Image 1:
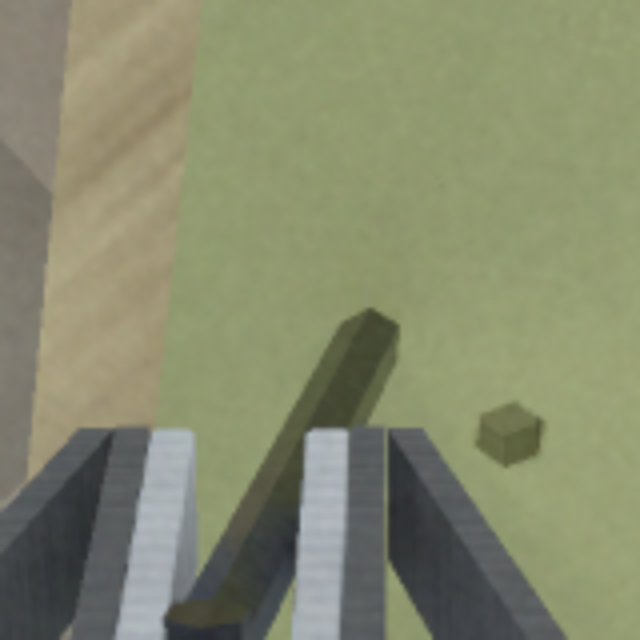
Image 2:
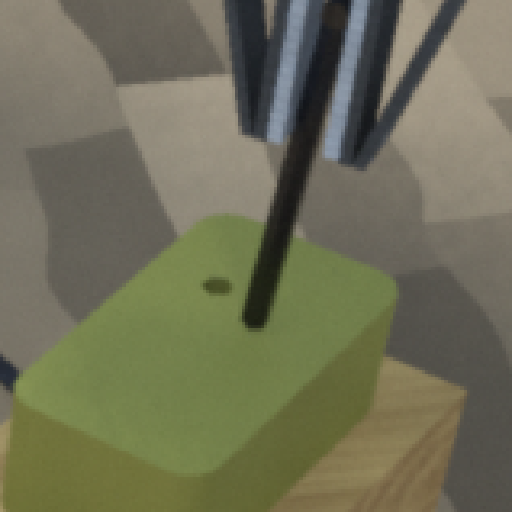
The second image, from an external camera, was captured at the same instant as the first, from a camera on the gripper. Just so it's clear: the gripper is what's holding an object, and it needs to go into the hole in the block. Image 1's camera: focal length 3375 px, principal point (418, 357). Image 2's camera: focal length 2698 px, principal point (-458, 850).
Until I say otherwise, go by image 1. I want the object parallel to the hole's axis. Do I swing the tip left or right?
left
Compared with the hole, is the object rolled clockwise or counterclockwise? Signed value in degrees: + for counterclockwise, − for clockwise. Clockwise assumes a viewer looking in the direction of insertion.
7
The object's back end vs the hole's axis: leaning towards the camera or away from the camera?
towards
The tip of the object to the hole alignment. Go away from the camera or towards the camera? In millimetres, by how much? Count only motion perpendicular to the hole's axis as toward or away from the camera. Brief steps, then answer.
Image 1: tip at (370, 339), hole at (509, 437)
Image 2: tip at (254, 321), hole at (217, 285)
Let g be the gap along the axis, d the offset away from image 1's camera, and s the offset to the right in image 1
s ≈ -7.8 mm
In image 1 it looks -5.9 mm out along the axis: 0.43 g + 0.9 d + 0.04 s = -5.9
In image 2 it looks -4.0 mm out along the axis: 0.82 g + 0.55 d + 0.17 s = -4.0
Solving: g = 1.3 mm, d = -6.8 mm
Final answer: 6.8 mm away
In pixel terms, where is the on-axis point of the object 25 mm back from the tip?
(305, 464)
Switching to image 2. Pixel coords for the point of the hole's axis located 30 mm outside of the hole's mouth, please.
(251, 89)
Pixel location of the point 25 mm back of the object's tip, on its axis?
(292, 183)
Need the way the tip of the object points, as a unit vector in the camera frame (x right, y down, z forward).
[0.03, 0.52, 0.86]
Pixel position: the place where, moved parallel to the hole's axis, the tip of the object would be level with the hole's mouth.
(252, 329)
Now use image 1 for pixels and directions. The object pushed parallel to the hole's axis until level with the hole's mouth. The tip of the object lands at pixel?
(370, 329)
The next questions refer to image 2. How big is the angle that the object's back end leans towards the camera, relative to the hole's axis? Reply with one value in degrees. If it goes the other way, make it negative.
11
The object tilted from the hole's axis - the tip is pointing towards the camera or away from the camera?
away
